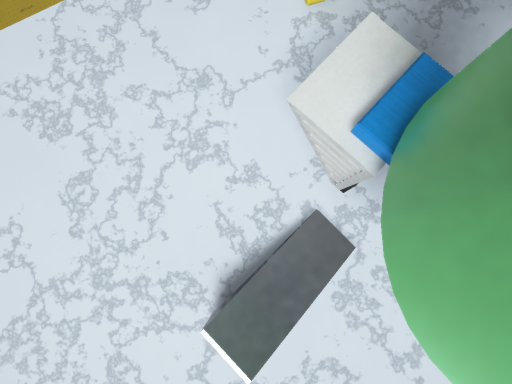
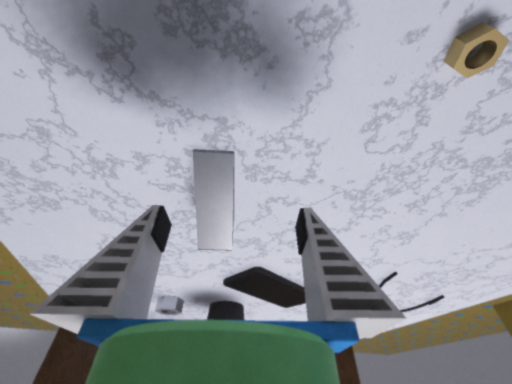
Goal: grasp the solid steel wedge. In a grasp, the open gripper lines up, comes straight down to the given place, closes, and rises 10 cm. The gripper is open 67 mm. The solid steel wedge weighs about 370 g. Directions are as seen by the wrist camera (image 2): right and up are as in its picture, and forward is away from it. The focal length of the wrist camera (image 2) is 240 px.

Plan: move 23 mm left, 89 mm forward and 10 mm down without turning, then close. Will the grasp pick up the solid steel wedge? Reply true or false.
true
